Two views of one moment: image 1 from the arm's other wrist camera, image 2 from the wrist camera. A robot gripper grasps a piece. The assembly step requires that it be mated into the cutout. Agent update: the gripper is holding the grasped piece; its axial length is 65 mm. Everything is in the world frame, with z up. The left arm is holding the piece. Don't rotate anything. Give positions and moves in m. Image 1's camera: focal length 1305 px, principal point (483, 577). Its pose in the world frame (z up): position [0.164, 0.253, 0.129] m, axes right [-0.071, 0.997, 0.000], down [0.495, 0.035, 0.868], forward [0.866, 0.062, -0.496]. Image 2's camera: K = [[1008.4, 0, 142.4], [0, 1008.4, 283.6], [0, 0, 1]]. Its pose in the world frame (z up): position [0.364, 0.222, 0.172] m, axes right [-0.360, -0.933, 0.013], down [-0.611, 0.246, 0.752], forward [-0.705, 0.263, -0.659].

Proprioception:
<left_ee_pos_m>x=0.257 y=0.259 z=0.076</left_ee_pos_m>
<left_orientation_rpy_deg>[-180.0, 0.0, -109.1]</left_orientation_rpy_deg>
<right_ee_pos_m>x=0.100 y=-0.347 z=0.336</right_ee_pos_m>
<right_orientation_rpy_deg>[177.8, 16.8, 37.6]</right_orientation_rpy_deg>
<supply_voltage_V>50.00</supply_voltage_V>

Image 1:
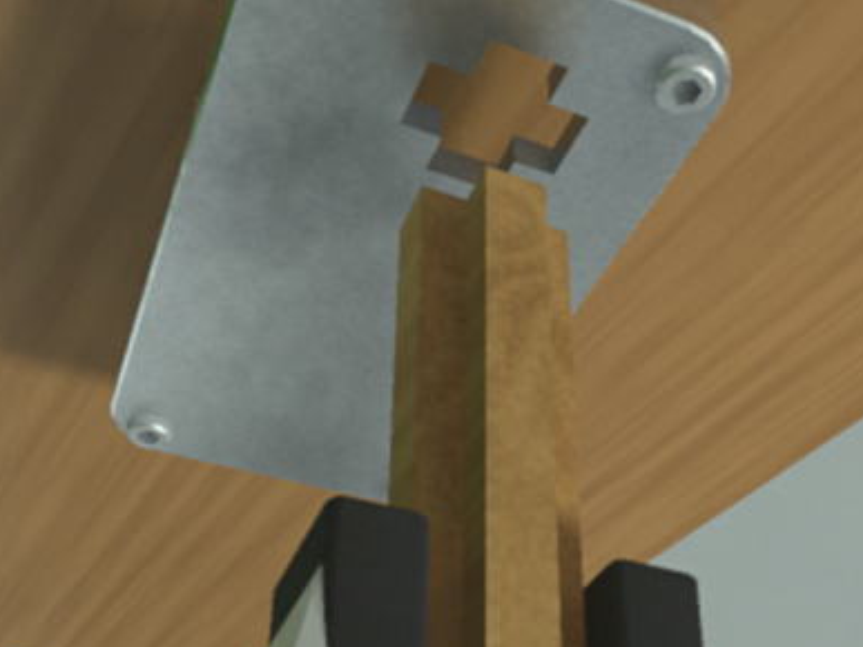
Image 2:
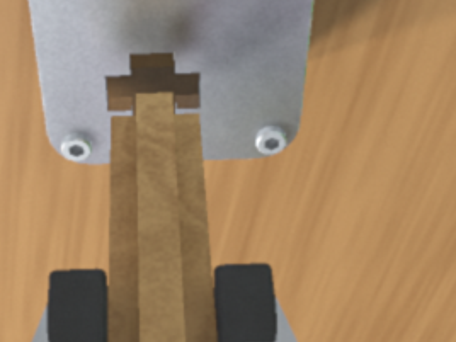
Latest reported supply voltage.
50.00 V
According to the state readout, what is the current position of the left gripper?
x=0.257 y=0.259 z=0.076
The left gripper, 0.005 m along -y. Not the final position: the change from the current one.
x=0.000 y=-0.005 z=0.000
